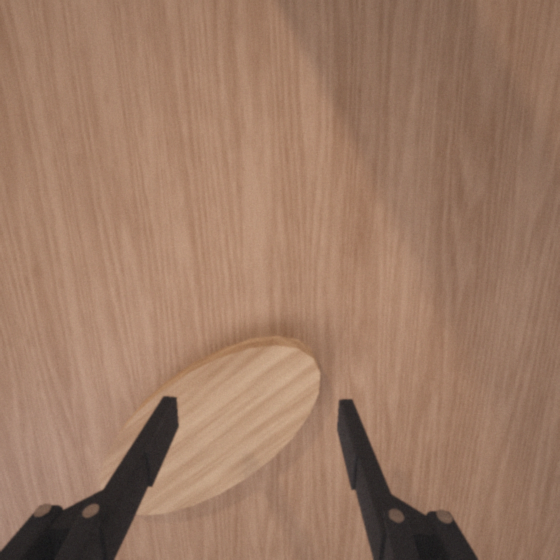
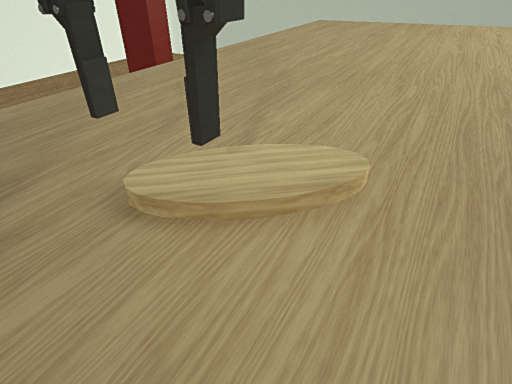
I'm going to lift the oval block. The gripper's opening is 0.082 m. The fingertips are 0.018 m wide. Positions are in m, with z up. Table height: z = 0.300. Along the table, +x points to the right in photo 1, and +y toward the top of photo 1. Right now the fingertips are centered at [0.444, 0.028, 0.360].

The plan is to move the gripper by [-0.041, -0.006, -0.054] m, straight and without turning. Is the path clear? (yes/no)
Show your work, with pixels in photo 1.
Path of the gripper's tip: [257, 412] to [203, 368]
Height above the table: 0.060 m to 0.006 m
After 0.058 m, a finger hits the oval block at [274, 387].
Answer: no
